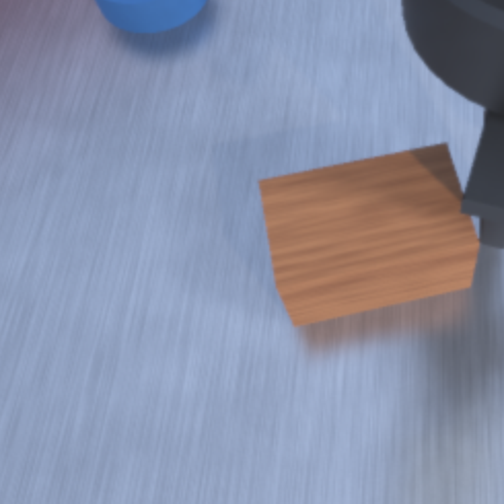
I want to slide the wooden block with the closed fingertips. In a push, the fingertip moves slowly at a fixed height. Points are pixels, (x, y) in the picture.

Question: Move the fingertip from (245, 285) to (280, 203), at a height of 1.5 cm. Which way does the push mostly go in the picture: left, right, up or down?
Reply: up

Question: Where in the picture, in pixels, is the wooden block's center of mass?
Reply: (369, 236)

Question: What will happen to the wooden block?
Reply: It slides, and turns clockwise by about 20° (seen from above).
